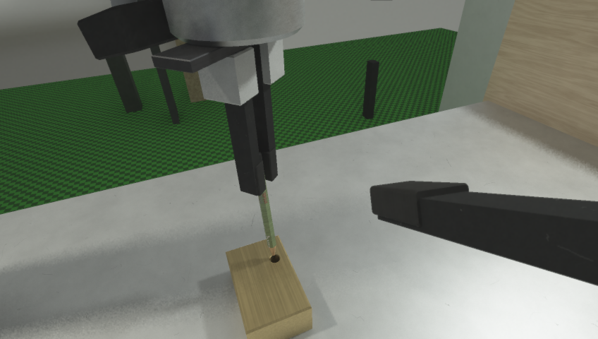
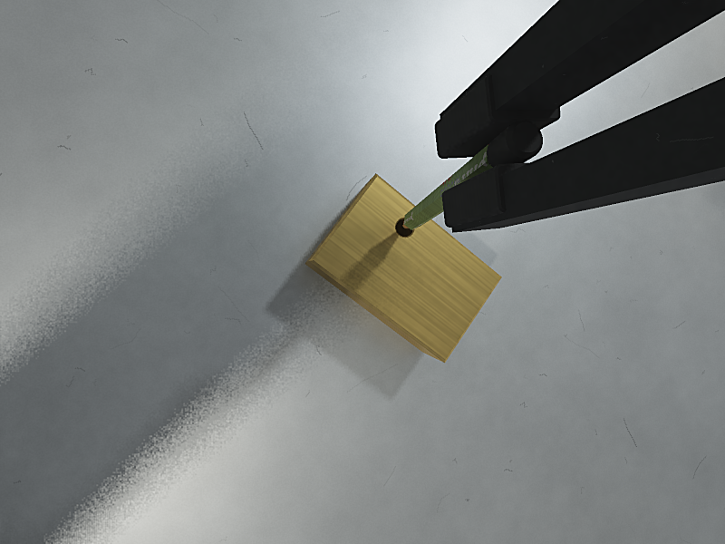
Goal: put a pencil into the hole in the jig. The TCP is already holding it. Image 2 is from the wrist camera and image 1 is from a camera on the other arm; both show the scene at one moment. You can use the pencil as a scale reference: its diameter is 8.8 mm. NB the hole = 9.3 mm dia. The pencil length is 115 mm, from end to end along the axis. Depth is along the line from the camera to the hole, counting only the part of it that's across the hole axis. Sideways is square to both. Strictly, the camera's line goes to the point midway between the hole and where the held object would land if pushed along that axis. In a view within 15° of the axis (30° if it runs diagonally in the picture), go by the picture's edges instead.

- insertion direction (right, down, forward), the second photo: [-0.21, 0.02, 0.98]
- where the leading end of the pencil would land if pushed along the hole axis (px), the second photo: [403, 227]
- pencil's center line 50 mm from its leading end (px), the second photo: [434, 204]

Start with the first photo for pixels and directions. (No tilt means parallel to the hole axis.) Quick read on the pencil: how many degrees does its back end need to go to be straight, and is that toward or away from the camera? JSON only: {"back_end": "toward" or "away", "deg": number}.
{"back_end": "toward", "deg": 5}

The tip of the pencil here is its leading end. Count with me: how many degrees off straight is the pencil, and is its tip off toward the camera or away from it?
5 degrees, toward the camera.

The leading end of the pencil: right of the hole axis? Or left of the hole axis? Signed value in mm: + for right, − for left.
-1
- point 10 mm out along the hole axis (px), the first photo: [273, 251]

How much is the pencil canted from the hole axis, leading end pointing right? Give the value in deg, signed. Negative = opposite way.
2

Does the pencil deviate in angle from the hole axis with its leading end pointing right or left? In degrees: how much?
right, 2 degrees
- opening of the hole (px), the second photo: [405, 227]
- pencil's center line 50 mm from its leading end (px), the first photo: [266, 217]
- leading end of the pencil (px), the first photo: [274, 257]
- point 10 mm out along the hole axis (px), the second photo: [411, 224]
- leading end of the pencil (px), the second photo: [403, 227]
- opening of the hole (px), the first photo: [274, 258]

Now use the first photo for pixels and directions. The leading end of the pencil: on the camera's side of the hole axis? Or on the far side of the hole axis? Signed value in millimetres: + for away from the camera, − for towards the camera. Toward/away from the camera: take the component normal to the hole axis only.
1
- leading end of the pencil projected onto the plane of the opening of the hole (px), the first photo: [274, 258]

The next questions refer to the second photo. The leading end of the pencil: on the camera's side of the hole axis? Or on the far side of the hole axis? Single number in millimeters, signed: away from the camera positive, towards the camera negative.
-1

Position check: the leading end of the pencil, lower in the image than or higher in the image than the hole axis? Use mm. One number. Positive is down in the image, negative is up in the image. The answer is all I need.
0
